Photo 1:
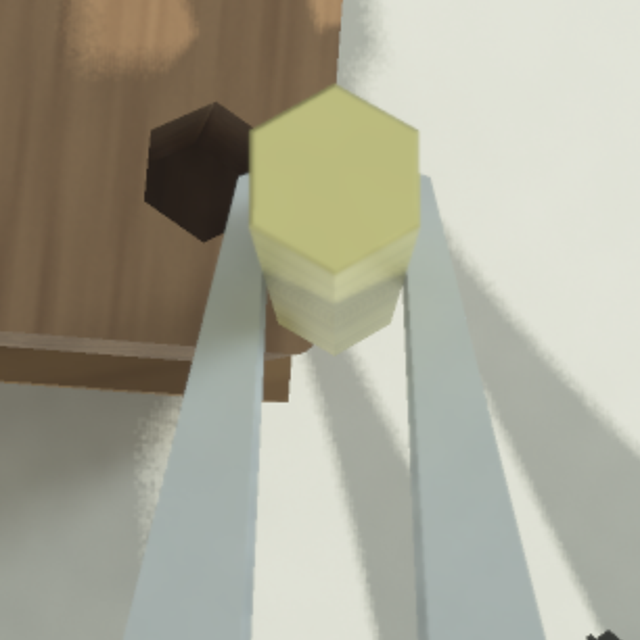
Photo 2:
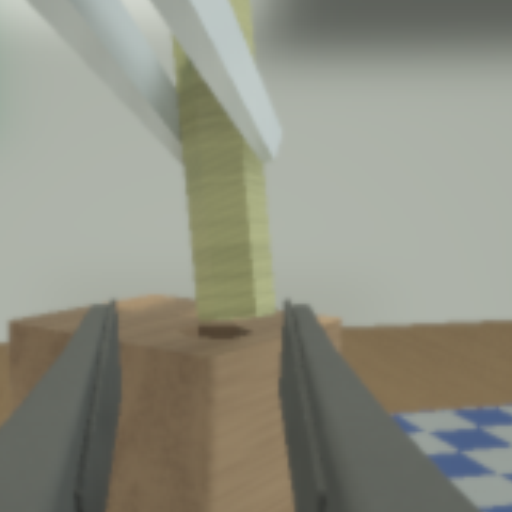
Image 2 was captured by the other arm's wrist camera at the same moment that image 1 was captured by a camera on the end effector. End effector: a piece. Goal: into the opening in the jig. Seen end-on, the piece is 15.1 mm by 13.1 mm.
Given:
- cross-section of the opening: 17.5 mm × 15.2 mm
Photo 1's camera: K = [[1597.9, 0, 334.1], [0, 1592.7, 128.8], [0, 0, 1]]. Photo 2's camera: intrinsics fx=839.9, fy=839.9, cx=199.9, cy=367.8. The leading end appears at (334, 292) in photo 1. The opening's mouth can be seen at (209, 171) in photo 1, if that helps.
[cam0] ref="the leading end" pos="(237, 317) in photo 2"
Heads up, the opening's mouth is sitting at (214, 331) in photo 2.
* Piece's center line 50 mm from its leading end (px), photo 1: (334, 217)
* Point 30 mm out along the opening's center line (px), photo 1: (234, 131)
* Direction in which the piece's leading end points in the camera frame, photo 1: [0.00, 0.23, 0.97]
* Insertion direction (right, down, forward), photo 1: [-0.16, 0.17, 0.97]
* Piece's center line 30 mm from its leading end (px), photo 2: (223, 159)
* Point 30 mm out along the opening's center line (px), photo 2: (216, 190)
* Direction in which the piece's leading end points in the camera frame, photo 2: [0.09, 0.99, 0.10]
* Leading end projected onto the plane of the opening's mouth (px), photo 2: (236, 351)
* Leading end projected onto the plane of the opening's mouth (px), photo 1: (325, 295)
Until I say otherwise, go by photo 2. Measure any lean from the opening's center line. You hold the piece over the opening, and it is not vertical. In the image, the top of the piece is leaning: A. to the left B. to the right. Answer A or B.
A
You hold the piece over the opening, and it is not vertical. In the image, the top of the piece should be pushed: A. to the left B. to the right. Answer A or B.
B
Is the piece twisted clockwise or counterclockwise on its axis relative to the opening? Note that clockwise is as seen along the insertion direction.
Counterclockwise
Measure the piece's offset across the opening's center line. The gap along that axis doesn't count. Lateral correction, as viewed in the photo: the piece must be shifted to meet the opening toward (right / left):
Left
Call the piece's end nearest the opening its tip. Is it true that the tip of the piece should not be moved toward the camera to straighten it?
Yes
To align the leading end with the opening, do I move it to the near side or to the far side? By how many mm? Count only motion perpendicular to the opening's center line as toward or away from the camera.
Far side, 20 mm
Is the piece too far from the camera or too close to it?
Too close to the camera, by 20 mm.
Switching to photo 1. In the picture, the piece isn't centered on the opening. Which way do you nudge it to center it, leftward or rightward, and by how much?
Leftward, 14 mm
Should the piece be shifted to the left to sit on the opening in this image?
Yes
